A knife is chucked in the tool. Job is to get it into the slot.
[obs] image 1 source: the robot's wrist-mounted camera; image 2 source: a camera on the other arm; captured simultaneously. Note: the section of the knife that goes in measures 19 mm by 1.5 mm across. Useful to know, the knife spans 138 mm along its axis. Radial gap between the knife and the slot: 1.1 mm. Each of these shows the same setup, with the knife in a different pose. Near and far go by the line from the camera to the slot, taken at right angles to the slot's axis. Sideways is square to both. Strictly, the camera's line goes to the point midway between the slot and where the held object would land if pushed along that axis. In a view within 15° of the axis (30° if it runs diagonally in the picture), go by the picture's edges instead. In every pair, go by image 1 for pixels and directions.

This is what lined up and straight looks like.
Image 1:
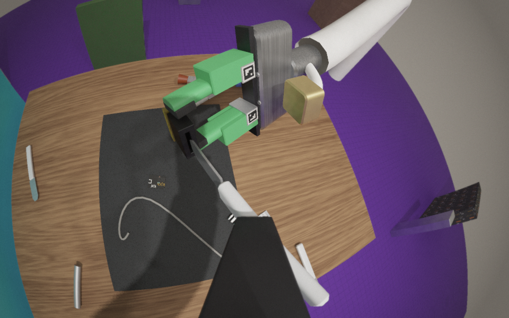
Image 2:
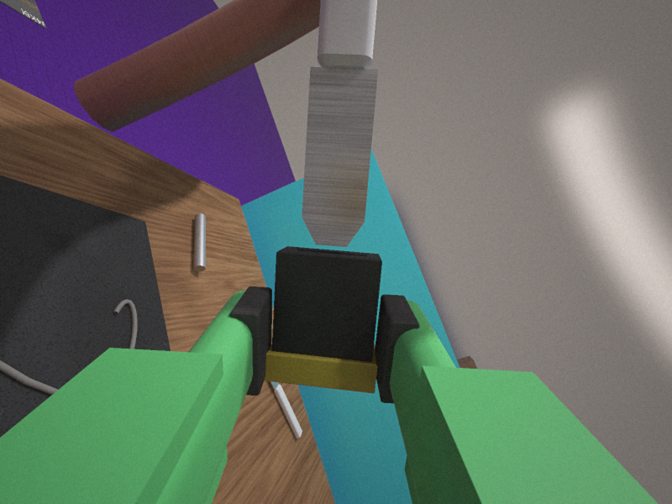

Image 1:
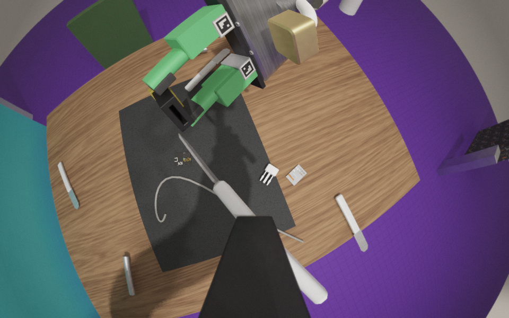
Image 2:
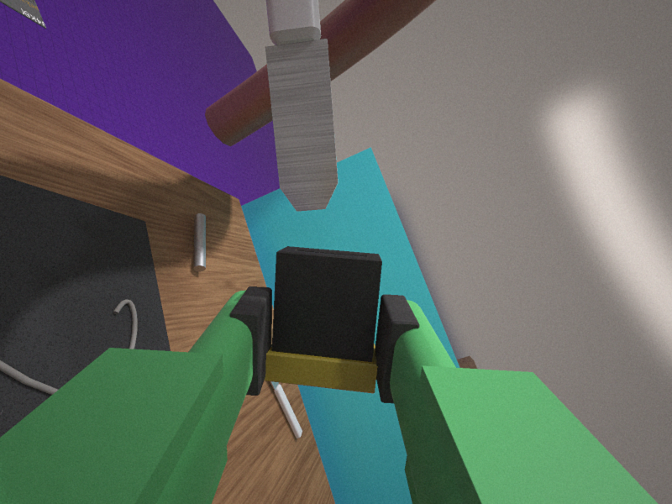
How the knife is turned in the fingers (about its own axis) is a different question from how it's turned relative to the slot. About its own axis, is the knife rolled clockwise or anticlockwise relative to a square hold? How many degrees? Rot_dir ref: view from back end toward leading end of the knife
21° anticlockwise
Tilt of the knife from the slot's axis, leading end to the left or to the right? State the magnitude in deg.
2° left
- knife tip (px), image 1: (181, 136)
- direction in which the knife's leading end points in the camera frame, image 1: [-0.64, -0.65, 0.41]

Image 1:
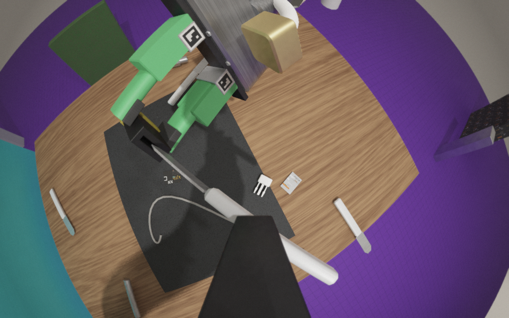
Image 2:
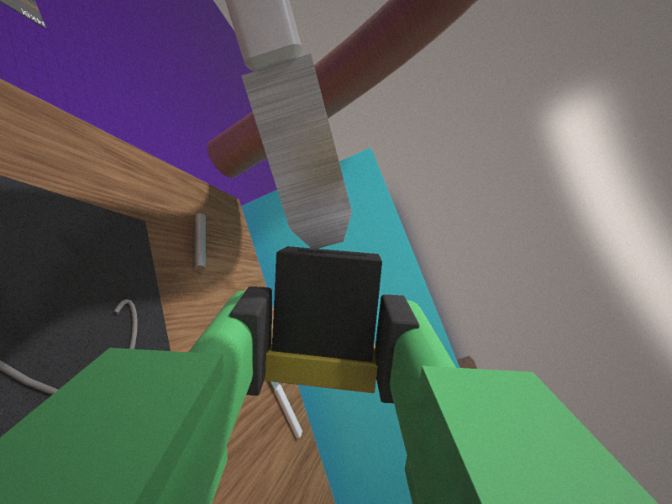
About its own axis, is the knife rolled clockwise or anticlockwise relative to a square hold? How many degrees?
28° anticlockwise
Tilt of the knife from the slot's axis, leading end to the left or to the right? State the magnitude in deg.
13° left
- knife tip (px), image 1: (155, 146)
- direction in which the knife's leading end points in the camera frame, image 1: [-0.81, -0.55, 0.21]

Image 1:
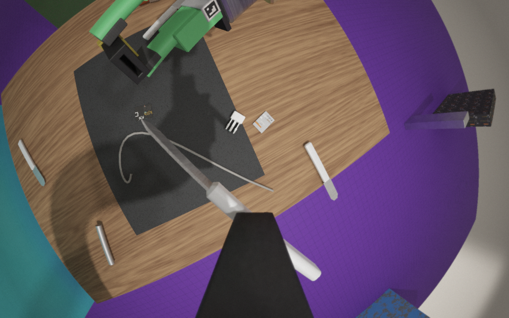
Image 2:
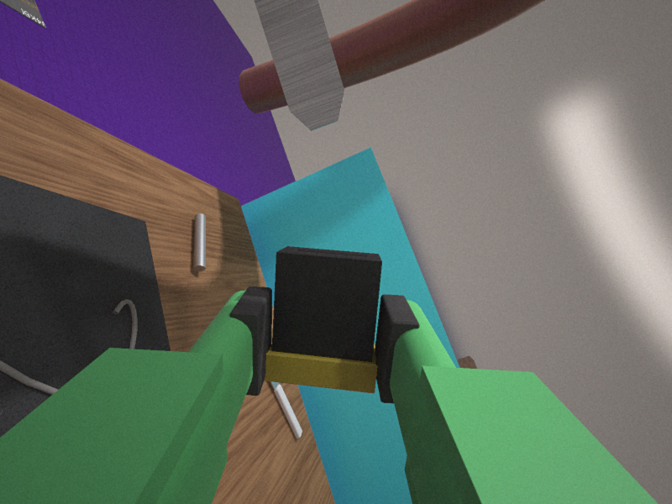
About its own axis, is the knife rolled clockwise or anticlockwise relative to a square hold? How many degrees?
32° anticlockwise
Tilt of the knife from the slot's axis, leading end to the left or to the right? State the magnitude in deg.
6° left
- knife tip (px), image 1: (144, 121)
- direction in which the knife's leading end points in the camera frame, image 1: [-0.71, -0.69, -0.13]

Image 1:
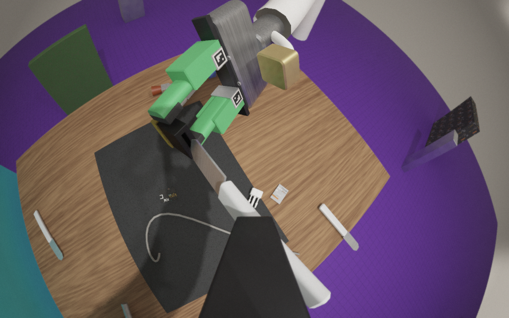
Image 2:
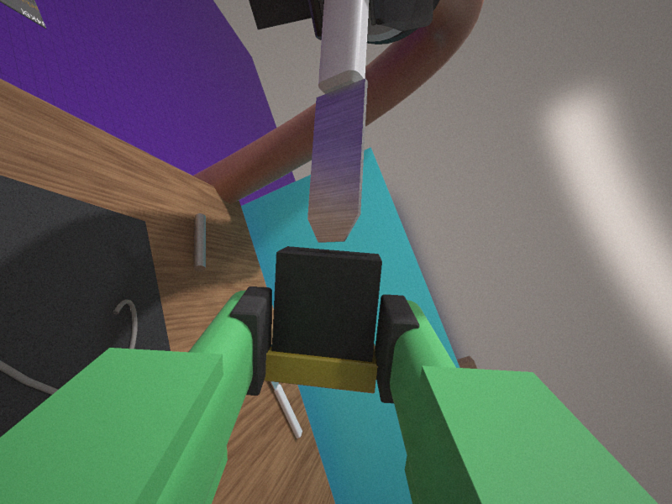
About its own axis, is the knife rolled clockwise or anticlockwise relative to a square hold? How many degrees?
18° clockwise
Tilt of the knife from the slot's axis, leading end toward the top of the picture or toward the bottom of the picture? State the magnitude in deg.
15° up
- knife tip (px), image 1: (191, 144)
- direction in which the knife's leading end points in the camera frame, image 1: [-0.60, -0.59, 0.54]

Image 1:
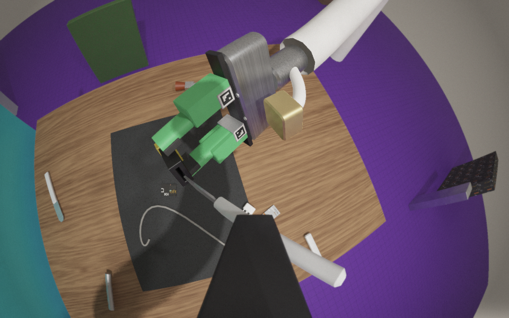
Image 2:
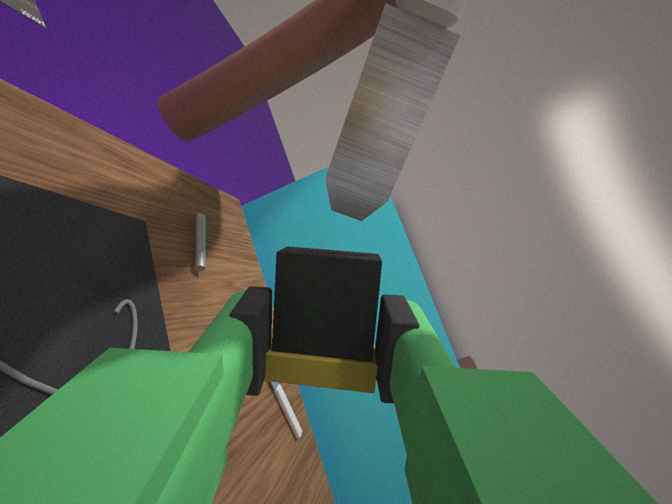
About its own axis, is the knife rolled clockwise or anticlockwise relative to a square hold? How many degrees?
13° anticlockwise
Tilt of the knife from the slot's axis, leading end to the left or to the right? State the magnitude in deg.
11° left
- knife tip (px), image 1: (187, 179)
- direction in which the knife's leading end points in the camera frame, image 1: [-0.70, -0.25, 0.67]
